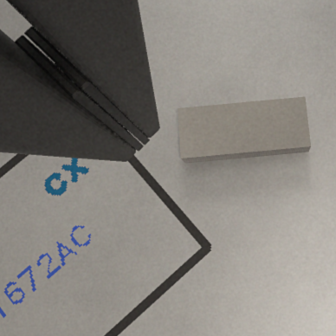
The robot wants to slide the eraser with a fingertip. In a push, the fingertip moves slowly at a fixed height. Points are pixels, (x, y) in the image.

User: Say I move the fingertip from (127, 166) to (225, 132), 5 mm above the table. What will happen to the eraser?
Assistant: It slides along with almost no turn.
